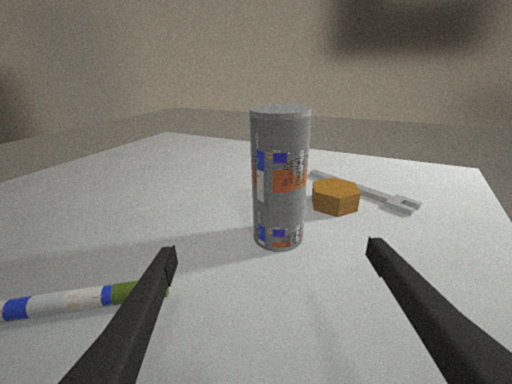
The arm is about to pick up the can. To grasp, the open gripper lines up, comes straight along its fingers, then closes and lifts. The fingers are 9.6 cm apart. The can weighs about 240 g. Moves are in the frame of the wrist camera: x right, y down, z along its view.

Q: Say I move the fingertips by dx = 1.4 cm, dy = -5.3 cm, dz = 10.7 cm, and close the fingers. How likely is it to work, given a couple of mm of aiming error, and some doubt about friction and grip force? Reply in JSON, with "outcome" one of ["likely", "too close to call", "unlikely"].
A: {"outcome": "too close to call"}
